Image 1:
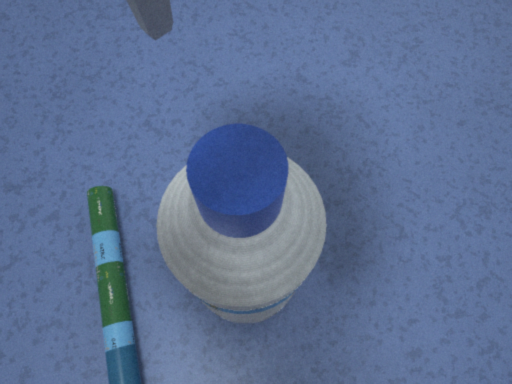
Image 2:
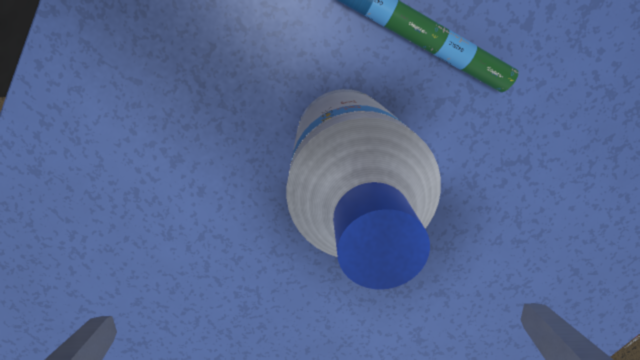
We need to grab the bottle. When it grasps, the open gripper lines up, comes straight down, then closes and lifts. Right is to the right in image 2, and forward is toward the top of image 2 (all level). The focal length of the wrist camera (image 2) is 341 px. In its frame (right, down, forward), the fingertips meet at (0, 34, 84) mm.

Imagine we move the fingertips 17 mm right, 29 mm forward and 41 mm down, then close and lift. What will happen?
The fingers miss it, and close on air.

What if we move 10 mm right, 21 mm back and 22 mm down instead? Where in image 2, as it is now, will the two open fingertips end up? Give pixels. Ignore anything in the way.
(195, 323) and (499, 314)

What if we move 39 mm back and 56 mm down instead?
(203, 298) and (430, 291)

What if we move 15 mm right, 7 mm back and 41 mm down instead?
(221, 254) and (493, 247)

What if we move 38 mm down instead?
(174, 241) and (459, 233)
